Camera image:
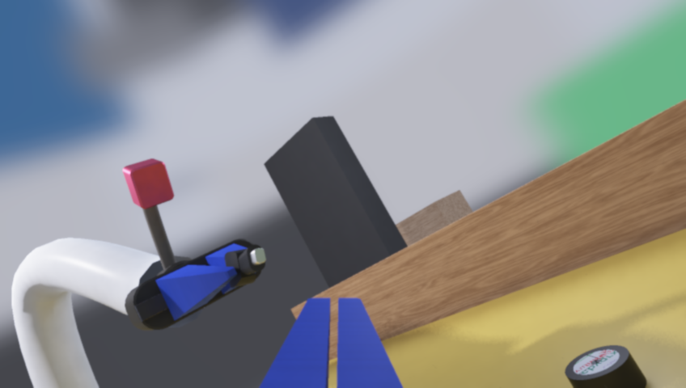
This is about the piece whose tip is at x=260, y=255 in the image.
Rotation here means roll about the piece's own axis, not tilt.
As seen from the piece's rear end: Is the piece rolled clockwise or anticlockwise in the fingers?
Anticlockwise
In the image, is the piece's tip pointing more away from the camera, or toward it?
Toward
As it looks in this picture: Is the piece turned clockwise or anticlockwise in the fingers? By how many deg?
Clockwise, 15 degrees
